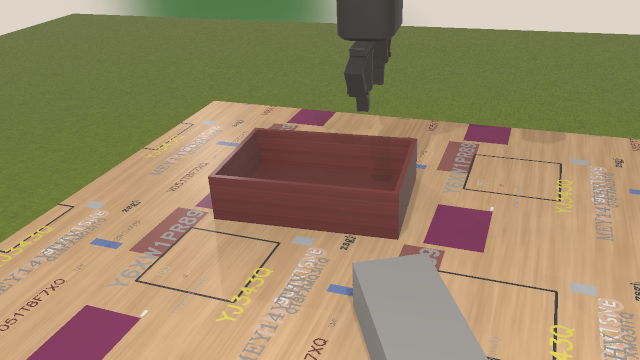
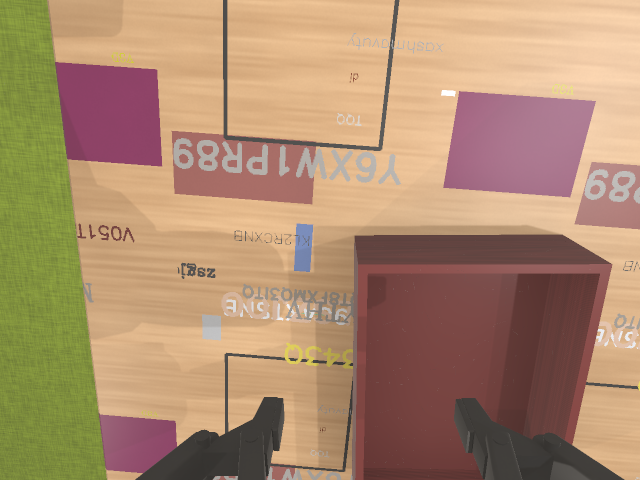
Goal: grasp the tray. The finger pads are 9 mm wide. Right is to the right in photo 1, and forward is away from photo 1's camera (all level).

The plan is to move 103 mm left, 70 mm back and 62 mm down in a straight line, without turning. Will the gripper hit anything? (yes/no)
yes
